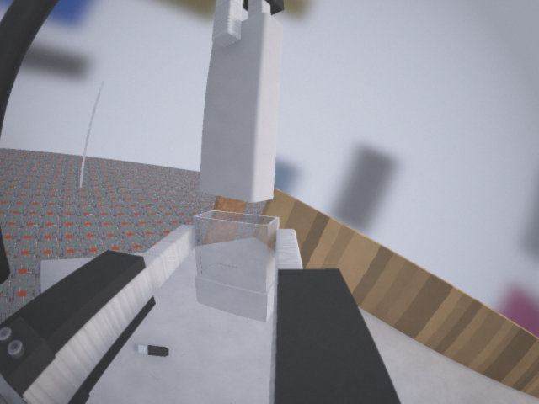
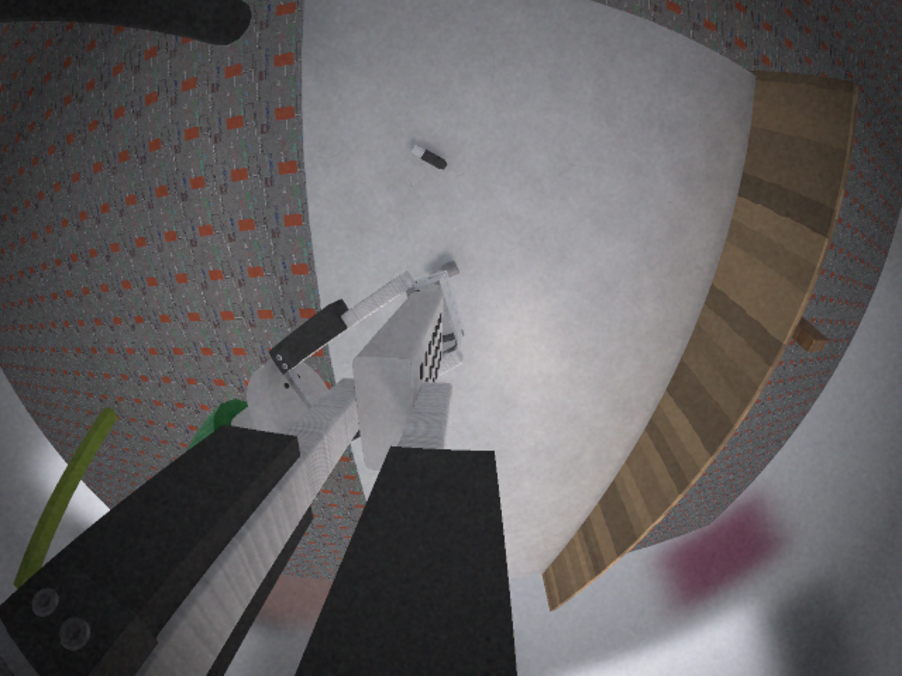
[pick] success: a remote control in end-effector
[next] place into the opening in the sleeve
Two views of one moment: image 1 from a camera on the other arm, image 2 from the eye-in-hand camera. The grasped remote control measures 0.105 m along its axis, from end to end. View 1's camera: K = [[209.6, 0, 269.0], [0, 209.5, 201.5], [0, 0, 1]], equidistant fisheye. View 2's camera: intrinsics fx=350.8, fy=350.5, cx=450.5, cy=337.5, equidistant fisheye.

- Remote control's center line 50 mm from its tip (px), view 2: (413, 358)
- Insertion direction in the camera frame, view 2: [0.05, -0.27, 0.96]
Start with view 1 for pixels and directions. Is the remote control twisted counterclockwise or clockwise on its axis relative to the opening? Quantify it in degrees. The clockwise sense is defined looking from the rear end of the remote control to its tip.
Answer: Clockwise, 18°
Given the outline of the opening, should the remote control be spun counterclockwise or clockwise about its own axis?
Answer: Counterclockwise
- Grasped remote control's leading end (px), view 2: (427, 328)
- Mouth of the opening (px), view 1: (235, 216)
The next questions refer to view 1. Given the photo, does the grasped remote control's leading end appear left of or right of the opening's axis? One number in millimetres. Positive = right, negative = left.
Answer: -1.2
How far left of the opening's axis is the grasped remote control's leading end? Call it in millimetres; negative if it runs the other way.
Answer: +1.2
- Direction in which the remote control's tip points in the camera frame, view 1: [-0.06, 0.98, 0.19]
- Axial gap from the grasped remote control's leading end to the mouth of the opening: 13.7 mm
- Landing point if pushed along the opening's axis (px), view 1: (233, 218)
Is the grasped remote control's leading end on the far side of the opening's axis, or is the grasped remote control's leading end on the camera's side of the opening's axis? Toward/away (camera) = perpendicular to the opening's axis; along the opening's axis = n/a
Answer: Camera's side
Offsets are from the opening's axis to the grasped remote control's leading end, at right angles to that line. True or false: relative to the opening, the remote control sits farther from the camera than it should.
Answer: False
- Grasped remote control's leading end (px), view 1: (233, 194)
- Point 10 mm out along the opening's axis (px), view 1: (236, 200)
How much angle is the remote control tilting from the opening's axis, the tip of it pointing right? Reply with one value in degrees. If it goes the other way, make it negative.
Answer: -1
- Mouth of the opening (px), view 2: (433, 321)
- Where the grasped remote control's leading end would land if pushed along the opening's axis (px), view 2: (429, 322)
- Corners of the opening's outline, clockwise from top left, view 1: (196, 216), (213, 210), (276, 217), (266, 225)
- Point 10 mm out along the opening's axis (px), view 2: (432, 325)
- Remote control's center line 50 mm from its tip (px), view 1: (238, 108)
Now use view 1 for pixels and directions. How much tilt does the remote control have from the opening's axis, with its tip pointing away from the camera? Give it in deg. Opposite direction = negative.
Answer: +3
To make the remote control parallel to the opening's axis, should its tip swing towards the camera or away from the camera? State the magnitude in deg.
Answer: Towards, 3°
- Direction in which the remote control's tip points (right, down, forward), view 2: [0.07, -0.31, 0.95]
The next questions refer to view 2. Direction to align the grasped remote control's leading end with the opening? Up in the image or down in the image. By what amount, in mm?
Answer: Up, 1.0 mm
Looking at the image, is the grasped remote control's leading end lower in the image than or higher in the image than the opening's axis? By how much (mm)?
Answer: Lower, 1.0 mm
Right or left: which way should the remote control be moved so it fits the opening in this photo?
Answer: right
